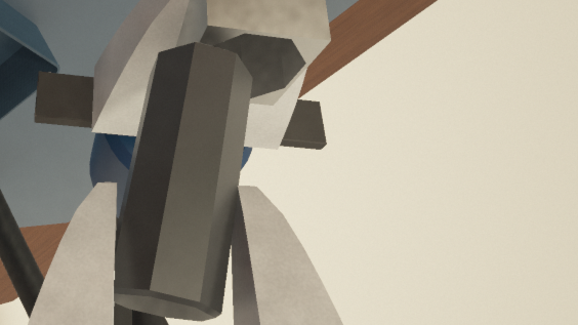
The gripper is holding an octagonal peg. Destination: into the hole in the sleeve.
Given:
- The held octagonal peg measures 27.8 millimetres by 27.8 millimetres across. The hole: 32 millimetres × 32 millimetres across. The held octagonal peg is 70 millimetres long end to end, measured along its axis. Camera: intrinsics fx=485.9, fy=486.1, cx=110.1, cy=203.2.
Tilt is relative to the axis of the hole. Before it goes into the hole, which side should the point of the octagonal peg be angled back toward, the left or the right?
It should be angled back toward the left.

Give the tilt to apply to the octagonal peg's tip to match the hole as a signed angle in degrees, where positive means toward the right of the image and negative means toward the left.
-10°

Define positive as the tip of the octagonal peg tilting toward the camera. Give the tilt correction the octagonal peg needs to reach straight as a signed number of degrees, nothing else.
3

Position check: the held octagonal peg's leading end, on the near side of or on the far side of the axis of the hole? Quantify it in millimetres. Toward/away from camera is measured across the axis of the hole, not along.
5 mm to the near side

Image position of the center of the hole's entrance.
[244, 70]

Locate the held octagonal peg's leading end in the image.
[200, 73]

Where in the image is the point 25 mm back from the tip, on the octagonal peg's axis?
[187, 148]

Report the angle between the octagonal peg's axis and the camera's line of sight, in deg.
54

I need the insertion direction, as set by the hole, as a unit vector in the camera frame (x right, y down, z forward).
[0.03, -0.94, 0.33]

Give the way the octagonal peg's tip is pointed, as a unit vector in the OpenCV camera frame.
[0.21, -0.92, 0.33]

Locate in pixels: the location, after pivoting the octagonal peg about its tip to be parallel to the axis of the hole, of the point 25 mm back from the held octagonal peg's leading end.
[202, 150]

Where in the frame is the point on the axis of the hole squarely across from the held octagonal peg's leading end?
[245, 78]

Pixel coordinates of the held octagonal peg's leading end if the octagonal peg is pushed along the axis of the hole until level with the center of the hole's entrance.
[200, 65]

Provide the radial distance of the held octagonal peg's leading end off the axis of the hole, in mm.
14
